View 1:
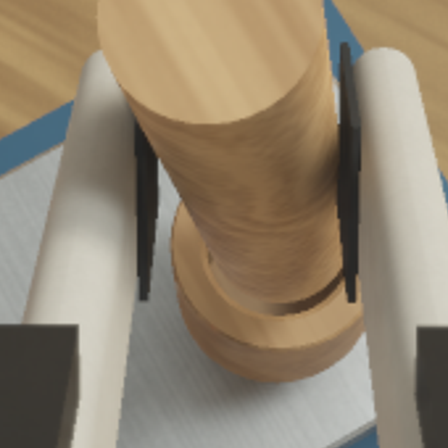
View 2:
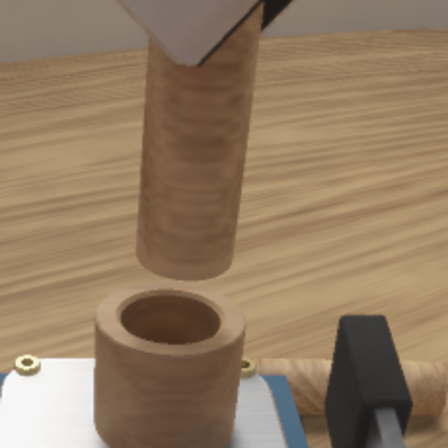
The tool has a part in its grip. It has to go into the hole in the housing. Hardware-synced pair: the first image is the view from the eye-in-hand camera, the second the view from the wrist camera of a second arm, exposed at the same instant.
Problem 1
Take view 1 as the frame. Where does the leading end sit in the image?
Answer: (279, 232)

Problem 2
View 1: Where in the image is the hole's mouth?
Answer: (278, 243)

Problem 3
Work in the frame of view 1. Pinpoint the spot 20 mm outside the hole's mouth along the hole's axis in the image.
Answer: (281, 203)

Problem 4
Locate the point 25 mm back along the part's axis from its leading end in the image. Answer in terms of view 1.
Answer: (266, 191)

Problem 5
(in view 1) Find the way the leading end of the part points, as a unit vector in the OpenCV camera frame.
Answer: [0.09, 0.25, 0.96]

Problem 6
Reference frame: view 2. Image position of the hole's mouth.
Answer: (170, 315)

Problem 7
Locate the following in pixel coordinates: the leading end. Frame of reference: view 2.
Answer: (184, 254)

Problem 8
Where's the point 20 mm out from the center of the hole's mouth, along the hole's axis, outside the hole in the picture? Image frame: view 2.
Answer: (177, 217)

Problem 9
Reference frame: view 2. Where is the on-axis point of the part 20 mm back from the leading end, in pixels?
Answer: (193, 153)

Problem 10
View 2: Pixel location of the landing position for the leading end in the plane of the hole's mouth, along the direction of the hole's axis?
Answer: (179, 318)

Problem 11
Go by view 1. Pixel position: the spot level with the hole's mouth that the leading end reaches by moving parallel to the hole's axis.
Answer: (278, 257)

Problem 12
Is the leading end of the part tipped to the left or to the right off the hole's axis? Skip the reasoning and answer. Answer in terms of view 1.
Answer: Right

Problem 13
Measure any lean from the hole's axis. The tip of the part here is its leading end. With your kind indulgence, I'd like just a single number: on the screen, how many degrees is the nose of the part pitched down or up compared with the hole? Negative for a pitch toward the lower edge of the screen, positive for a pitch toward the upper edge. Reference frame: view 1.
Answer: +3.3°

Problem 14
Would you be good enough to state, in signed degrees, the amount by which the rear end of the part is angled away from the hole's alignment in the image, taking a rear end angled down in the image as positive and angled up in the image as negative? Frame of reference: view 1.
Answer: +3.3°

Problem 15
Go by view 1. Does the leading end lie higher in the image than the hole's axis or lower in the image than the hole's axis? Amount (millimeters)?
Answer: 2 mm lower

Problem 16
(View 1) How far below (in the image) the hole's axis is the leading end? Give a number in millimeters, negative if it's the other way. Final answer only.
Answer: 2
